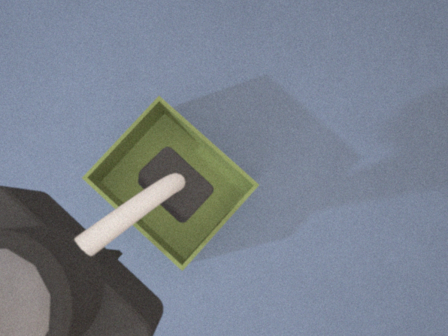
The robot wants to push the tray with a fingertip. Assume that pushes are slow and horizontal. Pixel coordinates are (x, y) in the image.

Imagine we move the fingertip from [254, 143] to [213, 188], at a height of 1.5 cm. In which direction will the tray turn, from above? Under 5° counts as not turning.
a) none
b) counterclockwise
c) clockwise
c
